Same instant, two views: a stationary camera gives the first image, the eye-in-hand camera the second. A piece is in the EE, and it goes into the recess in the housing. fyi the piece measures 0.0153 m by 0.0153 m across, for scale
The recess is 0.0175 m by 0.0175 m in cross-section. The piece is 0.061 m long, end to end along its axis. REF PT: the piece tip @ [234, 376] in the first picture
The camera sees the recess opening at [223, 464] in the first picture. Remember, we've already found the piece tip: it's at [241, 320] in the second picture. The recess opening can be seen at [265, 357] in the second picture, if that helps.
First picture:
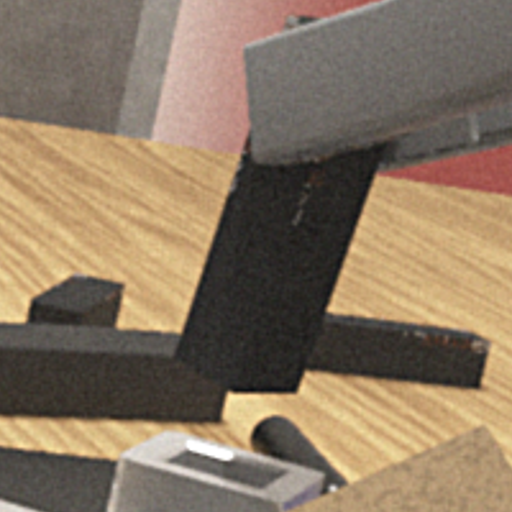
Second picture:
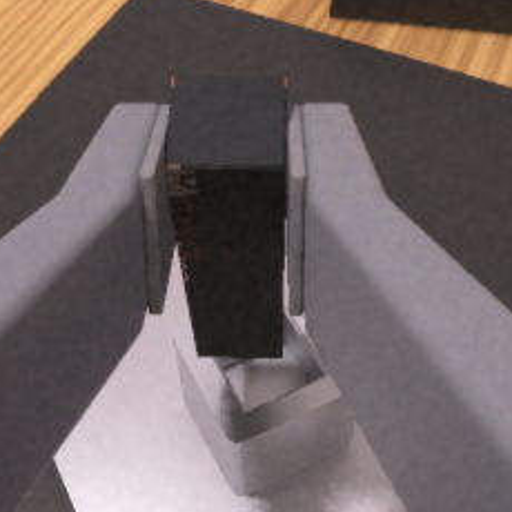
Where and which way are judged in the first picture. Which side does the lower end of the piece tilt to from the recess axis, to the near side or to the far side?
far side

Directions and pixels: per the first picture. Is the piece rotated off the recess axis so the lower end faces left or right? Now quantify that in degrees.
6° left

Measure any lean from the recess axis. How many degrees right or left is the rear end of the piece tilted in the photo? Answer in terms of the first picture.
6° right.

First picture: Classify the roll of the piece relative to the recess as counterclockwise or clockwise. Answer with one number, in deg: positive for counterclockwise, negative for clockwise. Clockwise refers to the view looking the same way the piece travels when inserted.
-28

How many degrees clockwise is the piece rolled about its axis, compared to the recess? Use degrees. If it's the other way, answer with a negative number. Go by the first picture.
28

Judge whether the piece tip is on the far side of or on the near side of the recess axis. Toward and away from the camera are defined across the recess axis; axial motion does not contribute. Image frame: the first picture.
near side

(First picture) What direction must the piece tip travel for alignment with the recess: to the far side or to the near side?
far side

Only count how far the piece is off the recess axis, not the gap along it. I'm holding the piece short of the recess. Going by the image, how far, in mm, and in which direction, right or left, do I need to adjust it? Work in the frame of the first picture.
2 mm, right

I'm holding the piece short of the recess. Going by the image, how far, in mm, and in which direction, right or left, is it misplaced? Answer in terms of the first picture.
2 mm, left

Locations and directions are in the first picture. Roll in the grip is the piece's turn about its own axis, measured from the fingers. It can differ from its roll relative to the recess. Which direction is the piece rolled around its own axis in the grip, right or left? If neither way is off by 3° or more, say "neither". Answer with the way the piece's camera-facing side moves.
neither
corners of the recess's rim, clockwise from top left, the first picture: [160, 459], [190, 443], [285, 470], [258, 487]
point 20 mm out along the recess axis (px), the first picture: [249, 353]
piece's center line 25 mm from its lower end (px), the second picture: [236, 255]
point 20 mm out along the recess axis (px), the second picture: [265, 302]
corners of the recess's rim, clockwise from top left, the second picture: [207, 341], [283, 309], [325, 373], [246, 409]
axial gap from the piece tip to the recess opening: 16 mm
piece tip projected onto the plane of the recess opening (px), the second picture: [243, 365]
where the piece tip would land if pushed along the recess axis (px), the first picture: [213, 468]
